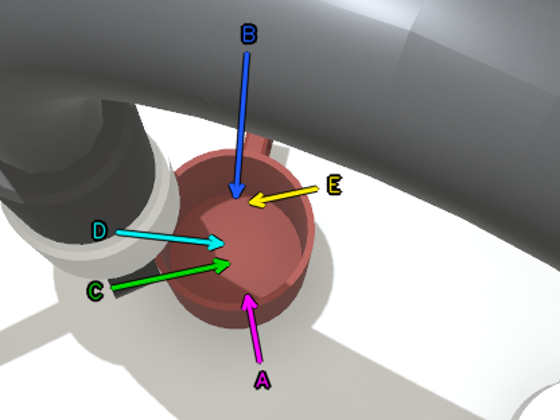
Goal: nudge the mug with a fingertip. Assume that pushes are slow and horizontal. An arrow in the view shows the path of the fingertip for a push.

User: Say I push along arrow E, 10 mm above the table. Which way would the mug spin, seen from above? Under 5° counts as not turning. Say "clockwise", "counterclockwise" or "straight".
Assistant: counterclockwise
